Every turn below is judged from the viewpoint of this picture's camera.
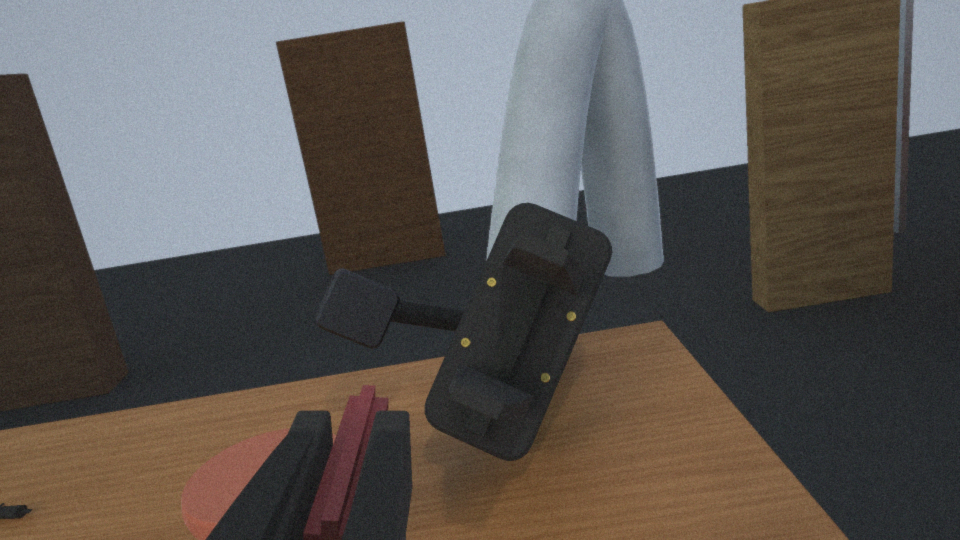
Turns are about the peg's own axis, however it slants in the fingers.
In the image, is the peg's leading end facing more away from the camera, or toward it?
away
